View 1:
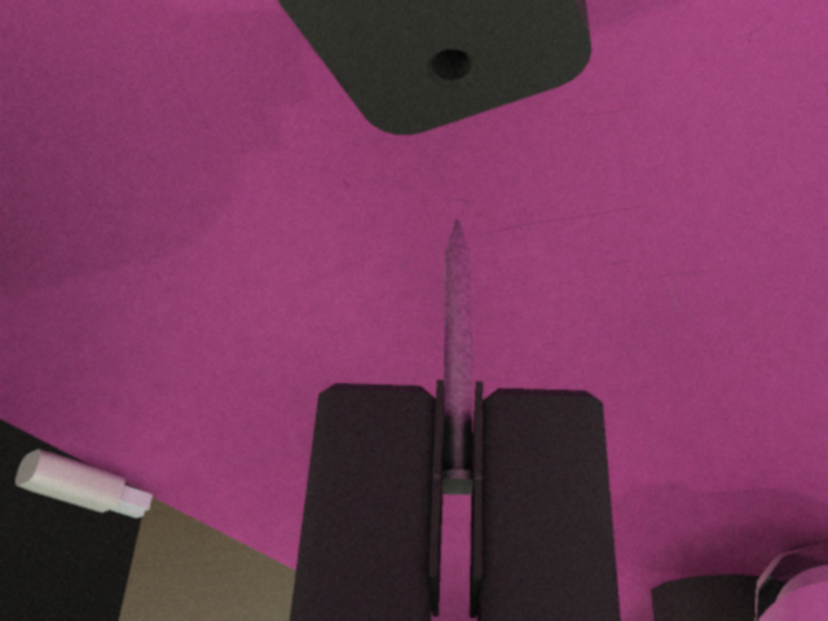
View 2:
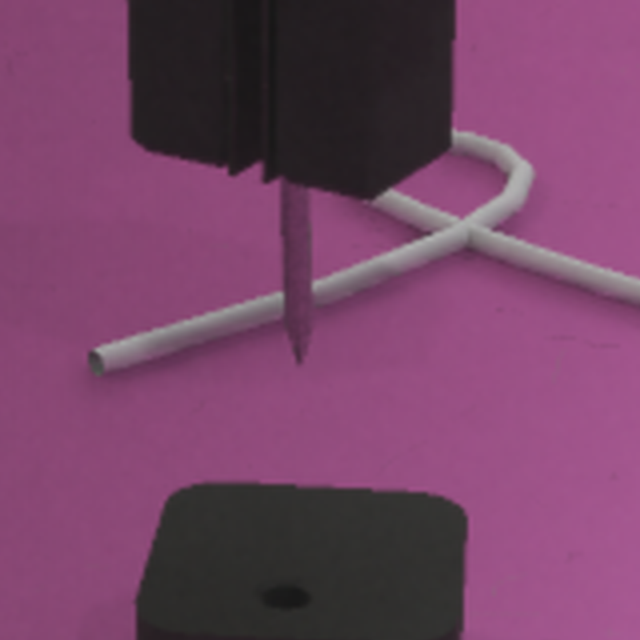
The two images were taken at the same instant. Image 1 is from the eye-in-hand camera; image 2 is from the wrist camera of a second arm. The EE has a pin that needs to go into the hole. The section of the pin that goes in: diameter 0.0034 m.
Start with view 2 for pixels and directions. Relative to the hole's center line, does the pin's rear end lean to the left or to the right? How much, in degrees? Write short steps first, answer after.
Tip at (300, 364)
20 mm back along its center line: (295, 208)
If it were straight, that would be at (302, 201)
The difference has a component of 7.3 px to the left
At about 9.11 px/mm, that's 7.3 / 9.11 = 0.8 mm
Its rear end leans asin(0.8 / 20) = 2° that way, so its tip points to the right
Answer: 2° left
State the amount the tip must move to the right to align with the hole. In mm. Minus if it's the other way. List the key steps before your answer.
Tip at (300, 364), hole at (286, 592)
Gap along the axis ≈ 30.1 mm
Pushed straight in, it lands at (296, 593)
Its miss has a component of 10.9 px to the right
Scale that way ≈ 8.49 px/mm
Offset = 10.9 / 8.49 = 1.3 mm
Answer: -1.3
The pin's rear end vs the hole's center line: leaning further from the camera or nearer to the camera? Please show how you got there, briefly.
Tip at (300, 364)
20 mm back along its center line: (295, 208)
If it were straight, that would be at (302, 201)
The difference has a component of 6.5 px nearer to the camera
At about 3.39 px/mm, that's 6.5 / 3.39 = 1.9 mm
Its rear end leans asin(1.9 / 20) = 5° that way, so its tip points further from the camera
Answer: nearer
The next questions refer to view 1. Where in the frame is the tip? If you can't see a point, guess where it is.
(457, 220)
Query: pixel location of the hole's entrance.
(451, 68)
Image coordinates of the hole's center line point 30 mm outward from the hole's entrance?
(448, 222)
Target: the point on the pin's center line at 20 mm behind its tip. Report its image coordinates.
(457, 360)
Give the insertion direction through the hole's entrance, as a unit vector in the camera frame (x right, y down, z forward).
[0.04, -0.84, 0.54]
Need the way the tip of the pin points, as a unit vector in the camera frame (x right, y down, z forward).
[0.02, -0.89, 0.45]
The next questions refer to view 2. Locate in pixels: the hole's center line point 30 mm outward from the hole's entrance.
(289, 364)
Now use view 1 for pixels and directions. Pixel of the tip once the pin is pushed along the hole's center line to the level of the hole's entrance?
(459, 65)
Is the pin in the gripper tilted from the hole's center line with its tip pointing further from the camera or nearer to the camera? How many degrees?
6° nearer
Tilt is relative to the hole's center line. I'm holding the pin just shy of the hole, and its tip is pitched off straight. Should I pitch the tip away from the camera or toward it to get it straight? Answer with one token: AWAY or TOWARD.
AWAY
